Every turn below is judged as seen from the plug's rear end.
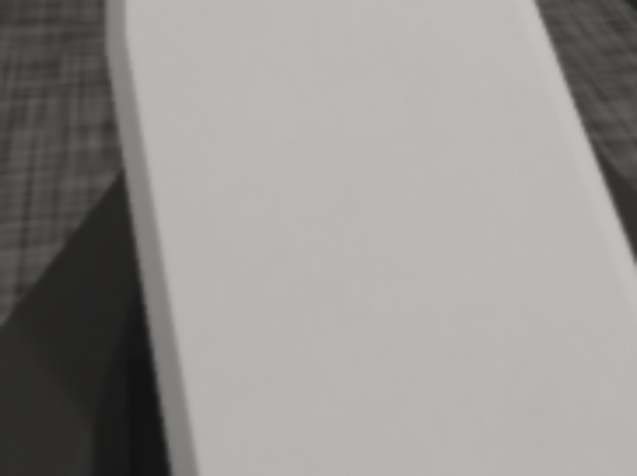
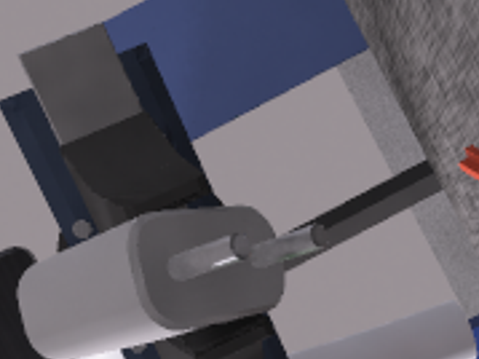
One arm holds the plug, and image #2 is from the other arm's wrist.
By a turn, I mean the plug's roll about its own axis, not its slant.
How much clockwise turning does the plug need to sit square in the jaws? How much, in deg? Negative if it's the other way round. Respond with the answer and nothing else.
15
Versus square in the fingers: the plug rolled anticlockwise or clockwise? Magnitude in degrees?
Anticlockwise, 15 degrees
